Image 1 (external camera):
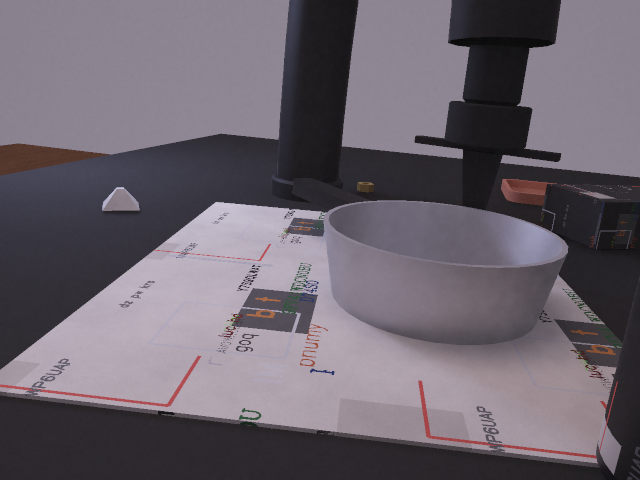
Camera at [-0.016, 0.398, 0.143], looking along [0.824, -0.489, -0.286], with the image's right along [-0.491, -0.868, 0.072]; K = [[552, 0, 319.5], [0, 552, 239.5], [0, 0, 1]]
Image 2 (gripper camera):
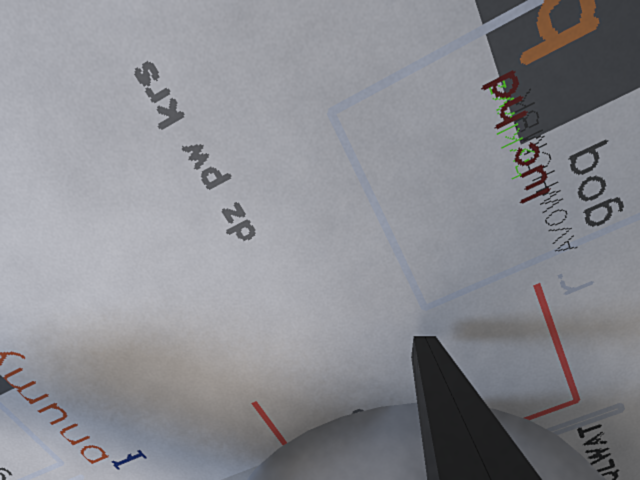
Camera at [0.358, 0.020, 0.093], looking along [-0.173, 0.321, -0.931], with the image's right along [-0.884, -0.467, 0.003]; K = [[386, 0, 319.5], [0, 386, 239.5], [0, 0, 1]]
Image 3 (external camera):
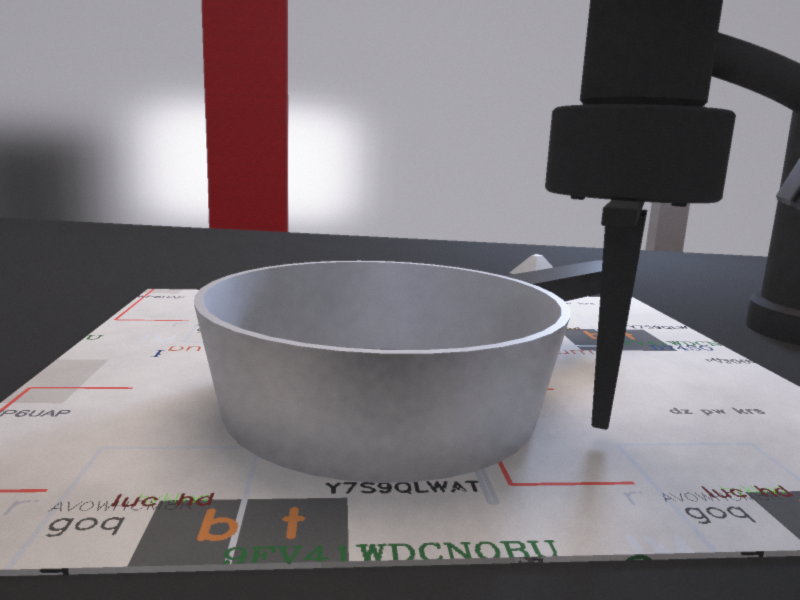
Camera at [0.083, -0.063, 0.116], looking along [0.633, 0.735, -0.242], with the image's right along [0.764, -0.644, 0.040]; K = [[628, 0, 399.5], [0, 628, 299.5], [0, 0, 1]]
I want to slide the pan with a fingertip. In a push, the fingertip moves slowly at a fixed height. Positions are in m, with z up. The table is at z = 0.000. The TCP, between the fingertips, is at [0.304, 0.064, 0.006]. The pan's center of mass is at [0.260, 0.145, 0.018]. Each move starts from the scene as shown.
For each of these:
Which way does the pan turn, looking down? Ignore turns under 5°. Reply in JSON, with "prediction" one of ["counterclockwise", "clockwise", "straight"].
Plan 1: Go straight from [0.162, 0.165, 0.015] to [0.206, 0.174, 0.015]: {"prediction": "clockwise"}
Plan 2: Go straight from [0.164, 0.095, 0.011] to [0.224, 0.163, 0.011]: {"prediction": "clockwise"}
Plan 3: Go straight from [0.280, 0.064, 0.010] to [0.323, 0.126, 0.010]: {"prediction": "counterclockwise"}
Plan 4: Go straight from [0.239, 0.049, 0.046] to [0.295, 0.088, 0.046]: {"prediction": "counterclockwise"}
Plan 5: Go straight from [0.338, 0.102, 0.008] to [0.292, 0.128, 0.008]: {"prediction": "straight"}
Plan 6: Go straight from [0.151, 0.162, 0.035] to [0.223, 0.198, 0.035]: {"prediction": "clockwise"}
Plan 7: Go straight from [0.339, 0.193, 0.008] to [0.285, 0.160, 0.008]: {"prediction": "straight"}
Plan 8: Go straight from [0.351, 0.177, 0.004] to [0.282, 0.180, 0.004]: {"prediction": "counterclockwise"}
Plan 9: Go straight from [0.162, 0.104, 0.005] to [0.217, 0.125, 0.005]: {"prediction": "straight"}
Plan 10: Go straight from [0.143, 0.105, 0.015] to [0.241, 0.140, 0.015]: {"prediction": "straight"}
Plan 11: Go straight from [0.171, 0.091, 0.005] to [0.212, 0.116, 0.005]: {"prediction": "straight"}
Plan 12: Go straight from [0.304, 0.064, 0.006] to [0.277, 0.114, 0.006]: {"prediction": "straight"}
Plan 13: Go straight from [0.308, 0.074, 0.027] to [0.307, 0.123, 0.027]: {"prediction": "counterclockwise"}
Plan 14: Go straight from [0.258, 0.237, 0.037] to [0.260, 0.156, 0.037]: {"prediction": "straight"}
